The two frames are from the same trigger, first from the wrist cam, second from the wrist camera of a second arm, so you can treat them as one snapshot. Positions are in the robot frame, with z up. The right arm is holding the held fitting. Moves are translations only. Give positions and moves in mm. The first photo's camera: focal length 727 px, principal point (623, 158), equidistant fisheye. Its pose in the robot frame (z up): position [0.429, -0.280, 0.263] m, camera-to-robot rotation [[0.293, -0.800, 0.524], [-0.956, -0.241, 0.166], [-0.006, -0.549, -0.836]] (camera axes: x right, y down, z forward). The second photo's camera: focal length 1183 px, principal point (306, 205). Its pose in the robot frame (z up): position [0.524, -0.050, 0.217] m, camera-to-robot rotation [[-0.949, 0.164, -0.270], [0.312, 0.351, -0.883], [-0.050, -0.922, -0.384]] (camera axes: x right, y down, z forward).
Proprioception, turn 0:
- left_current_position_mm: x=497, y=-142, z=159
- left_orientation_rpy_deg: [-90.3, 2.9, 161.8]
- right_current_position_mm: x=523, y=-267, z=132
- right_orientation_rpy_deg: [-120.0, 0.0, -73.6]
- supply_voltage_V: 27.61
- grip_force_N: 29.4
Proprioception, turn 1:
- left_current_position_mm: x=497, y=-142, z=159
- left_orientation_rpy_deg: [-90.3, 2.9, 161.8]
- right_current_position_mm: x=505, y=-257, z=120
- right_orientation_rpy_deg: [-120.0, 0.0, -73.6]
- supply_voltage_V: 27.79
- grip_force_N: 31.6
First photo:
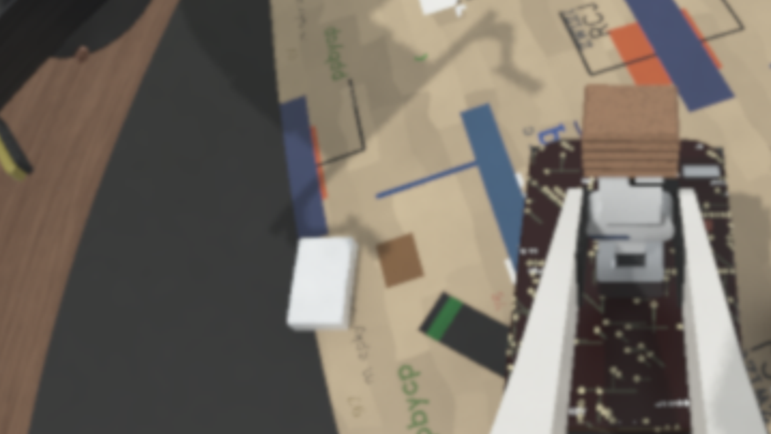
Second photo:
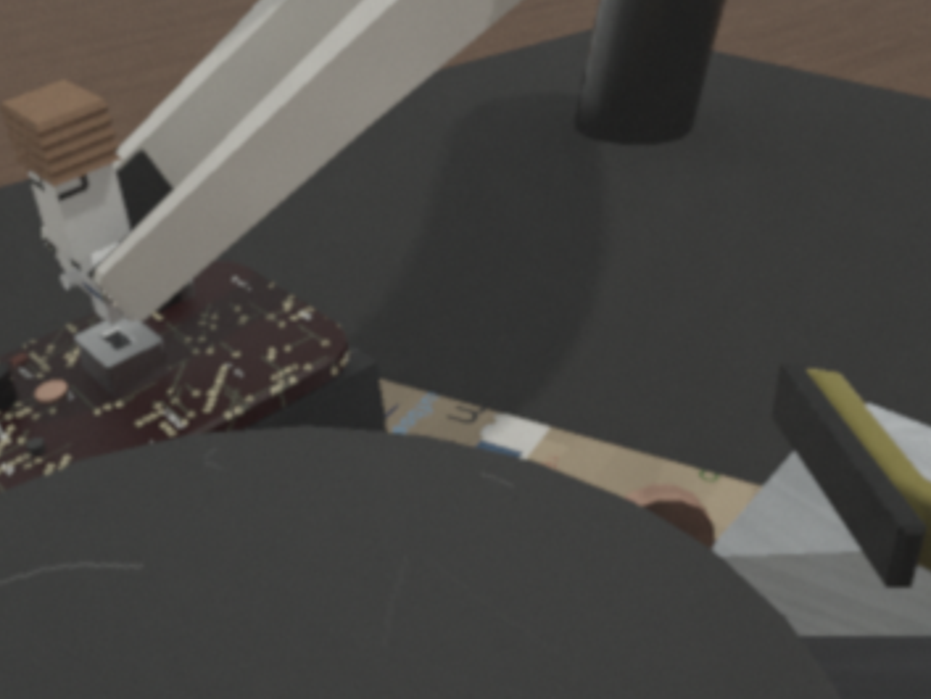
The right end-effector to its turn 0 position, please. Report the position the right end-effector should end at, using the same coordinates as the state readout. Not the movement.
x=523, y=-267, z=132

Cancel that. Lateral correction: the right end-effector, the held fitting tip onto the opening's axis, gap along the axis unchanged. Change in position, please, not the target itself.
x=0, y=0, z=0
